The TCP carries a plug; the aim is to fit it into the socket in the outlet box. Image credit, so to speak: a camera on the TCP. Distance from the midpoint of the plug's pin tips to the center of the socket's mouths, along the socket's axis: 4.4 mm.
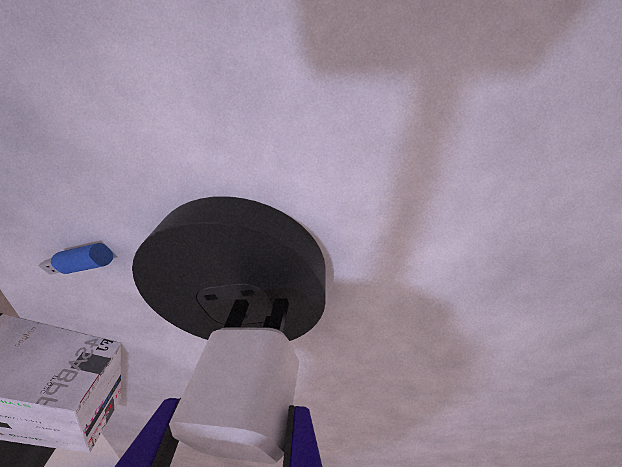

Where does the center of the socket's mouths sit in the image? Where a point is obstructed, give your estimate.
(236, 306)

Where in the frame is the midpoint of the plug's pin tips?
(267, 311)

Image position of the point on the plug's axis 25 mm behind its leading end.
(253, 358)

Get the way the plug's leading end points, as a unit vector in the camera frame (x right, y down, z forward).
[0.13, -0.62, 0.77]

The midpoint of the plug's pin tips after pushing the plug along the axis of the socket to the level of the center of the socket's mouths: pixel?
(269, 304)

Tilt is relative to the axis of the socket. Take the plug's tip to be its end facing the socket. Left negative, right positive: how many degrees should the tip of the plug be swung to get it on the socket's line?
-4°

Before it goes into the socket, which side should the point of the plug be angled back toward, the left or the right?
It should be angled back toward the left.

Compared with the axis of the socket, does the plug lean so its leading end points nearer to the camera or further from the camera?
nearer

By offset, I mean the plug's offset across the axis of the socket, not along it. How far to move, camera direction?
8.2 mm away from the camera.

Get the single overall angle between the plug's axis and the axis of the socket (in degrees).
5 deg
